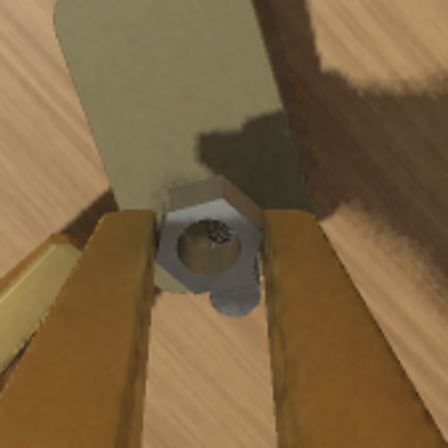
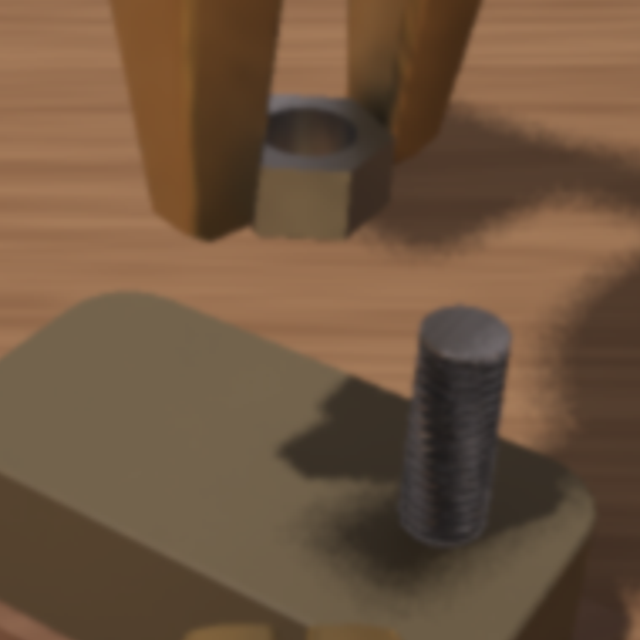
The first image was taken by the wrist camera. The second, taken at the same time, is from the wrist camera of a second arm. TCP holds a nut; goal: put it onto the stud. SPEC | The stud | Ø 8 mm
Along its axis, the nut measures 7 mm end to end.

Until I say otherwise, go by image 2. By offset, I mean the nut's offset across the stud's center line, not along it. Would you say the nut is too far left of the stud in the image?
Yes
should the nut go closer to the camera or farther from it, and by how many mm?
closer to the camera, 8.3 mm
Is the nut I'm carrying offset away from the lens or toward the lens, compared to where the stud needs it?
It's offset away from the lens.
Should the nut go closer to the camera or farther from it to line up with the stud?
Closer
